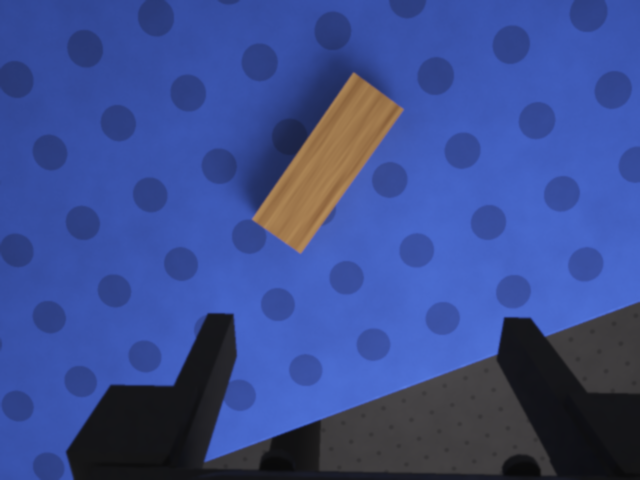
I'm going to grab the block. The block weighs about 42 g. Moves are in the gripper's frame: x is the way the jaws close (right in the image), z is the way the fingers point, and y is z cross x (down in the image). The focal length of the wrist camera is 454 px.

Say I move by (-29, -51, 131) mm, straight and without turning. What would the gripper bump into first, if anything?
Nothing

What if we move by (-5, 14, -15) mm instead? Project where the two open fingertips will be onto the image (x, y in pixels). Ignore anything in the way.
(207, 417) and (489, 422)
